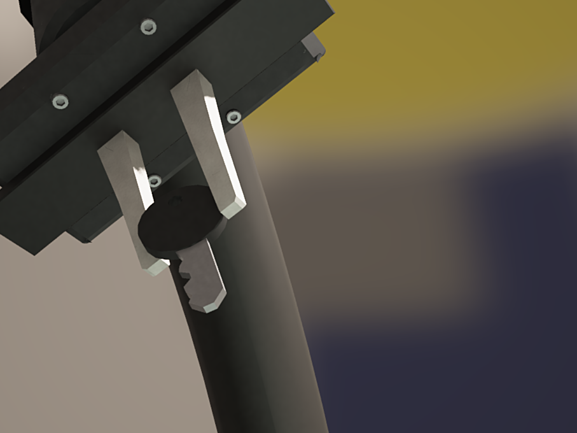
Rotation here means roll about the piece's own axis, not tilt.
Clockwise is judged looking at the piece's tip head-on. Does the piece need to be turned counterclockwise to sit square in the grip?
yes
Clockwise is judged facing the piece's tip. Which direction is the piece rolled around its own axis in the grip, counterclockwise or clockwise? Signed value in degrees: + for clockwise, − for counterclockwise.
18
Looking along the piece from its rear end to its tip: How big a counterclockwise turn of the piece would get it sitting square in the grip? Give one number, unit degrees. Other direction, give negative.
-18
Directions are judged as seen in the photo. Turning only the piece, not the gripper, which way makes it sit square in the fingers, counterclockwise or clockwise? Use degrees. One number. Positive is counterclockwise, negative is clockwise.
18
